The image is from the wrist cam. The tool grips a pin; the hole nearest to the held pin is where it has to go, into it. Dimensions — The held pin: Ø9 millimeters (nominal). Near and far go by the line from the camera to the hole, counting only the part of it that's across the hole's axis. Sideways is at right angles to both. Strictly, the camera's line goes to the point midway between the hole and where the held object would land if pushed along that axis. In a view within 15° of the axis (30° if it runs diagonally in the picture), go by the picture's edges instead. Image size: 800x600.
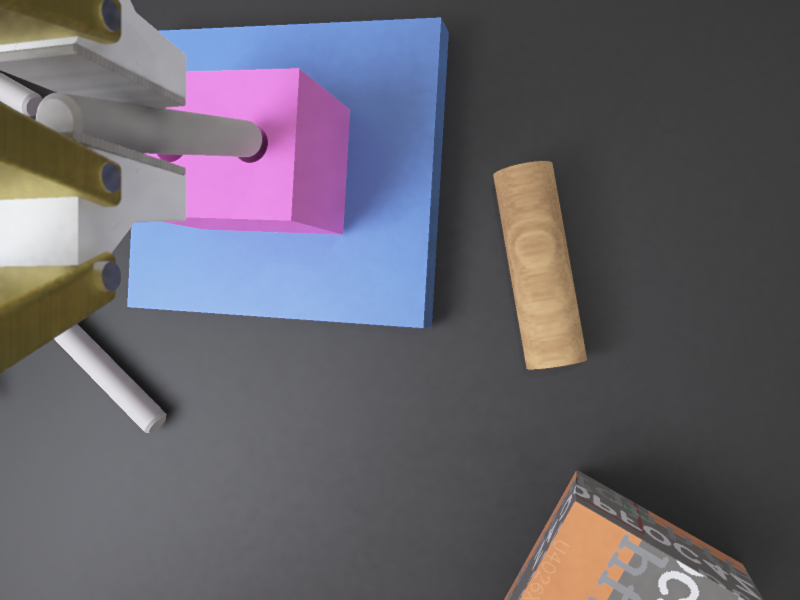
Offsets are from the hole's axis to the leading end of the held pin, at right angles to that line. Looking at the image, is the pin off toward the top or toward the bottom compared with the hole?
It's off toward the top of the image.

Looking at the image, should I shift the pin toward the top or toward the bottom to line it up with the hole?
Shift it toward the bottom of the image.

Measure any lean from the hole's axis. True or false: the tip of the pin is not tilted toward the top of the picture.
False

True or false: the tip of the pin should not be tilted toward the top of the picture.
True

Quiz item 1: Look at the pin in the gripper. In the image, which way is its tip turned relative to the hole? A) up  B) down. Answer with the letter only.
A
